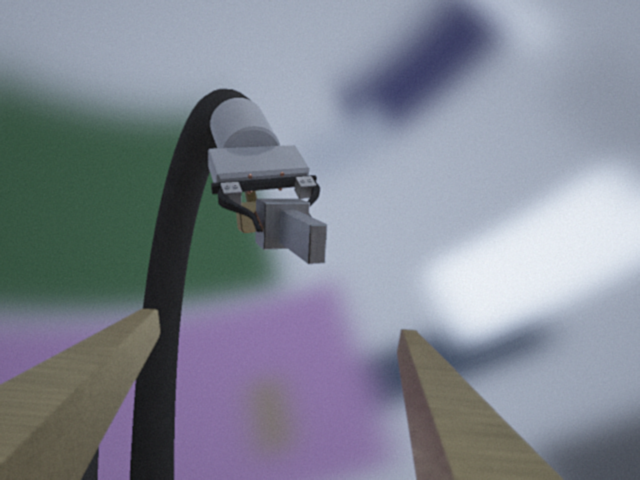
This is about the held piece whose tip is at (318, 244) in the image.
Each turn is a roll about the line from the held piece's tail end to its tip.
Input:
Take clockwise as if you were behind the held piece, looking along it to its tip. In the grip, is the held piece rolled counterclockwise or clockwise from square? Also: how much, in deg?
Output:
6 deg counterclockwise
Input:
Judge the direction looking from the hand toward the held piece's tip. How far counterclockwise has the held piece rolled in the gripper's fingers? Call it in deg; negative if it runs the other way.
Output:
6
